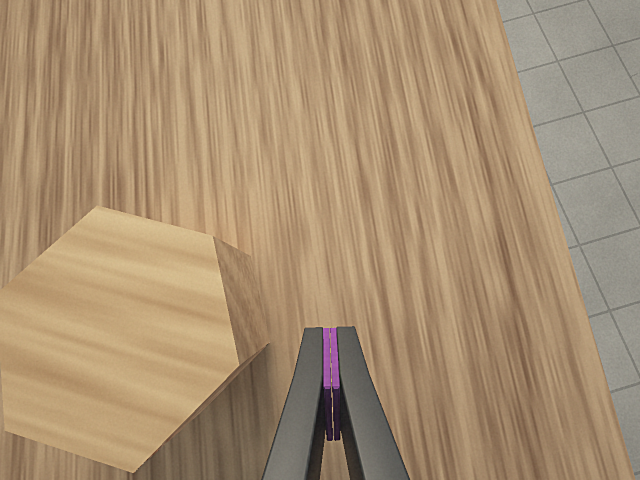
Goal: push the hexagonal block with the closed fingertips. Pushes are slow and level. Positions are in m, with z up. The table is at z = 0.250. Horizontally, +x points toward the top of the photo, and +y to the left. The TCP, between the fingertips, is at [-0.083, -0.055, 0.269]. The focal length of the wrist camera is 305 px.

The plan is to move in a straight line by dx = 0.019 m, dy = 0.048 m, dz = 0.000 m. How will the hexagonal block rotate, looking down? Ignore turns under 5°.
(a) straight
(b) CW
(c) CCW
c

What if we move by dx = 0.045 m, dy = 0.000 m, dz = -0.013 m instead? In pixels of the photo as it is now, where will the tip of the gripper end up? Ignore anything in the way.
[329, 221]

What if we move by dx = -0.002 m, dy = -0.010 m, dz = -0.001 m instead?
[362, 362]

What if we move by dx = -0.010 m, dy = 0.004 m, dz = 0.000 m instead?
[317, 388]
